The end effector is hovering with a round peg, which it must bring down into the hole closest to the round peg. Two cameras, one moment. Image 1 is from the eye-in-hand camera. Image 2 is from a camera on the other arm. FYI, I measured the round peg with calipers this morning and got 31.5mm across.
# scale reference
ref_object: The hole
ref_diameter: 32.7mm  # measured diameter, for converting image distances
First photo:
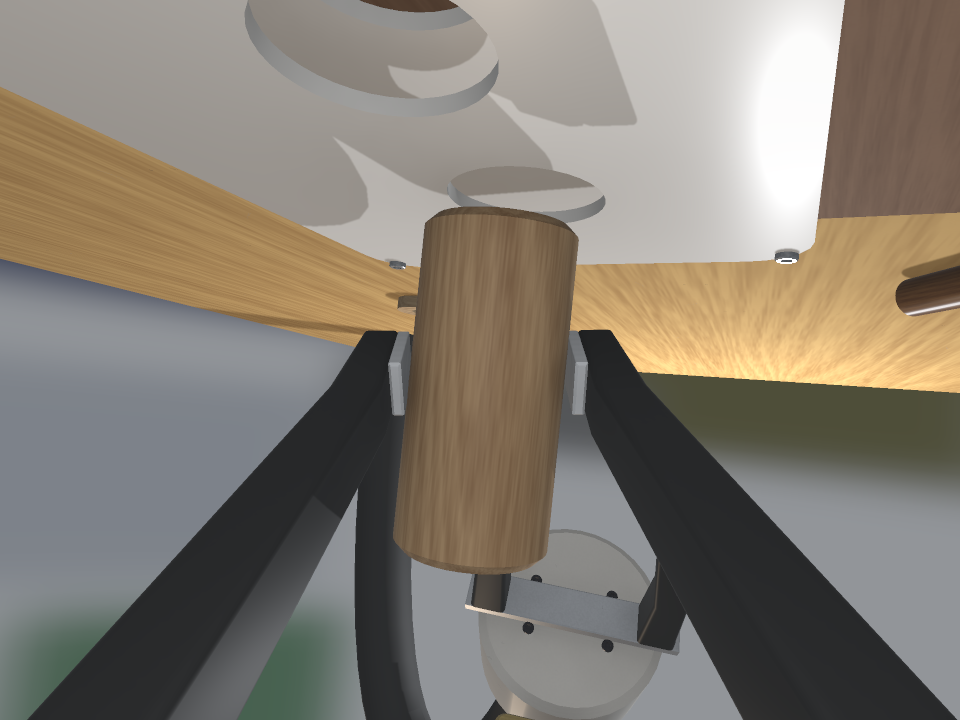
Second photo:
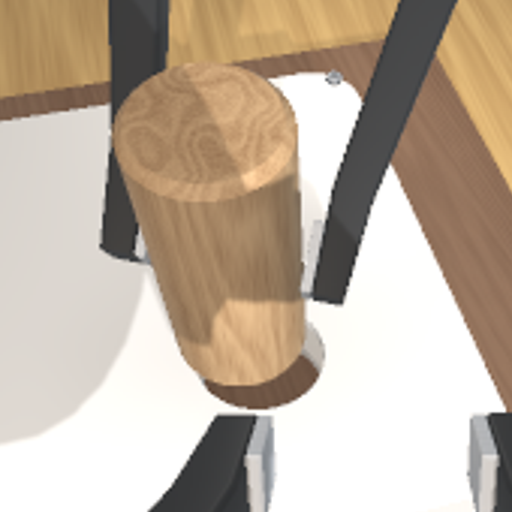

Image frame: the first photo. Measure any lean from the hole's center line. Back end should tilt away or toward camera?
toward
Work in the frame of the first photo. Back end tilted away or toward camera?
away
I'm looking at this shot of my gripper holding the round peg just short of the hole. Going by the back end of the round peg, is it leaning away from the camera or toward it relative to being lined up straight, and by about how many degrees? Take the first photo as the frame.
Away from the camera, 5°
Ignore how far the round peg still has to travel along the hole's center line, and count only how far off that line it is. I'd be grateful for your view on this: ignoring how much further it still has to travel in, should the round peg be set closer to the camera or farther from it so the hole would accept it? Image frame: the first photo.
farther
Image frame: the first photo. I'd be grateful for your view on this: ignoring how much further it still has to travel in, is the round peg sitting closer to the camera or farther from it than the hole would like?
closer
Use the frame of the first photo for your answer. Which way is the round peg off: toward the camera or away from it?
Toward the camera, 1 mm.
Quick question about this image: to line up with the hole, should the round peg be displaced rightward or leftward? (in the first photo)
It should be displaced rightward.
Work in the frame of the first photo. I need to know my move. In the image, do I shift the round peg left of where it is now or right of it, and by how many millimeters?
Right of it, 4 mm
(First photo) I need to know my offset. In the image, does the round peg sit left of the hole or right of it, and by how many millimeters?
Left of it, 4 mm
